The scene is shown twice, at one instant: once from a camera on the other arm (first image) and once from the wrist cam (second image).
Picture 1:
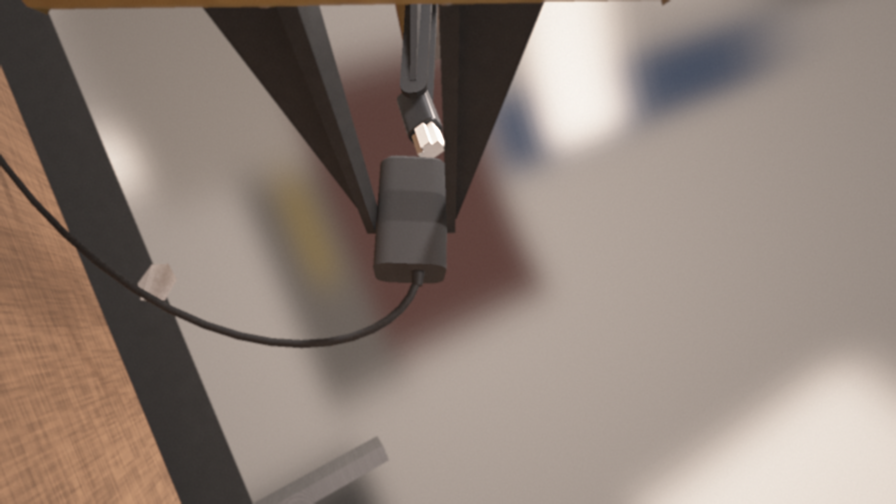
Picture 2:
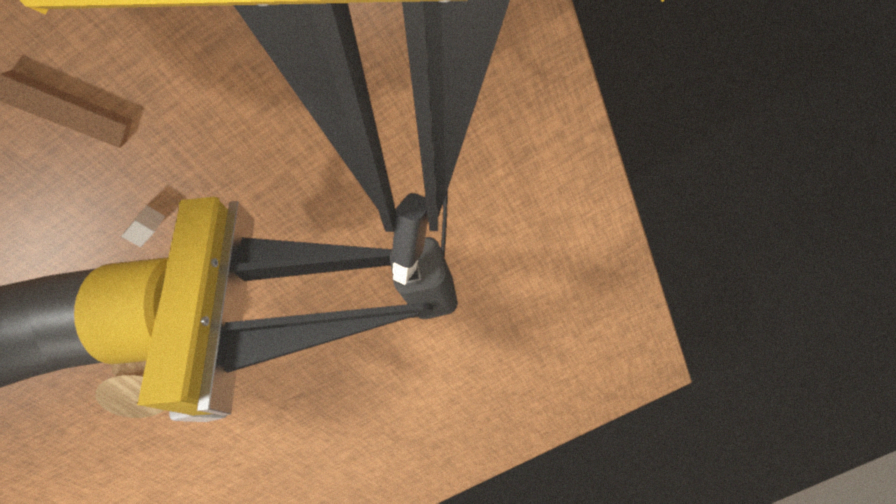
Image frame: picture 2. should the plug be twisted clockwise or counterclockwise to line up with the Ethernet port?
counterclockwise

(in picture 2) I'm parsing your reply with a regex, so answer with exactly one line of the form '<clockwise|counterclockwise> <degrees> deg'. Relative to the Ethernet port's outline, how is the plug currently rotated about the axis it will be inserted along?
clockwise 36 deg

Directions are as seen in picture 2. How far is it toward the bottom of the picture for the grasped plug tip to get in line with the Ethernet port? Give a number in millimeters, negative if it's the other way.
-5.1

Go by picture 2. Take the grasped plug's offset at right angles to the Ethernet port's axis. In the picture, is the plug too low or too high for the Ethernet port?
It's too low in the picture.

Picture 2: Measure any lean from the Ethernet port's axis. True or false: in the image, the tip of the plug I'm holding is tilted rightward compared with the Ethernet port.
False

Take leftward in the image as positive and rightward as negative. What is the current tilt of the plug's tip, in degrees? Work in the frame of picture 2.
17°

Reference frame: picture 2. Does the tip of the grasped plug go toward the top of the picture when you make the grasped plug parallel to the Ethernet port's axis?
yes

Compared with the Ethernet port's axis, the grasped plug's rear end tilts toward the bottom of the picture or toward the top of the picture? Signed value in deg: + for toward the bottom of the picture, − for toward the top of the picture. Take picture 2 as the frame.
-16
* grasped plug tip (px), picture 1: x=432, y=152
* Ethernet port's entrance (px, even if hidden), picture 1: x=421, y=167
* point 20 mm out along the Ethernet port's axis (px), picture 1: x=422, y=129
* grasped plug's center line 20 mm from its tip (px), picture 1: x=423, y=126
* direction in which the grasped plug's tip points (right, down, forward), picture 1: [0.24, 0.74, -0.62]
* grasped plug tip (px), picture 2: x=404, y=274
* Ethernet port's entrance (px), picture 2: x=410, y=269
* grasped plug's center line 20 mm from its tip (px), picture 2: x=408, y=248
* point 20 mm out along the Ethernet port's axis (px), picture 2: x=401, y=254
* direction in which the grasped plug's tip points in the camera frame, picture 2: [-0.15, 0.65, 0.74]
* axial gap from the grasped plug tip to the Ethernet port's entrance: 6.6 mm
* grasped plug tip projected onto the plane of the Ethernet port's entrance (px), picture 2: x=408, y=279
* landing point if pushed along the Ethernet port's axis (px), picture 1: x=432, y=165
